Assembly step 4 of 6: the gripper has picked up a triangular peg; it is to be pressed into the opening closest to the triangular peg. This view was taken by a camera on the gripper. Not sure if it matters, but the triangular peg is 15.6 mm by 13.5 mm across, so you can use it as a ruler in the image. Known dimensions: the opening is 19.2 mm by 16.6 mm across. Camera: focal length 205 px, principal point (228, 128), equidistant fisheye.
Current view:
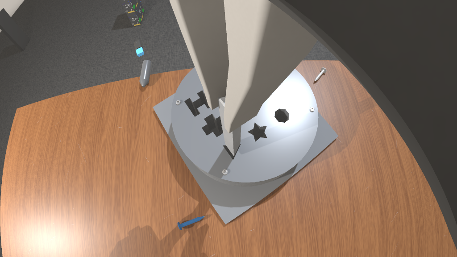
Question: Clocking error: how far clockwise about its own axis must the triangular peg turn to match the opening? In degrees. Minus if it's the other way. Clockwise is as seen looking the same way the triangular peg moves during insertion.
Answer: 0

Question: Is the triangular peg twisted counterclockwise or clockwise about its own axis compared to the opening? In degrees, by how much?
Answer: 0°

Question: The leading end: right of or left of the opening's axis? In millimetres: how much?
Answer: Right, 1.1 mm

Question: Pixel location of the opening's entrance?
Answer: (232, 149)

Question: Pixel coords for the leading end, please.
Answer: (233, 148)

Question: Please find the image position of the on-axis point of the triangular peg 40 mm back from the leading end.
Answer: (232, 134)

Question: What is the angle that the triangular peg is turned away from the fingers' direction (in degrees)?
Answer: 2°

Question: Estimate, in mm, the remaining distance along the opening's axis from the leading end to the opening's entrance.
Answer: Can't tell exactly at this size: roughly 0 to 17 mm. A closer look would settle it.

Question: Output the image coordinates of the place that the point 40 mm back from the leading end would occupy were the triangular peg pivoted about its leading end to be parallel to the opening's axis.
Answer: (232, 134)

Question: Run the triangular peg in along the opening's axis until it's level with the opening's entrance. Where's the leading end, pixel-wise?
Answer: (233, 149)

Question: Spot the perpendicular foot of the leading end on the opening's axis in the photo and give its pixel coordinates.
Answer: (232, 148)
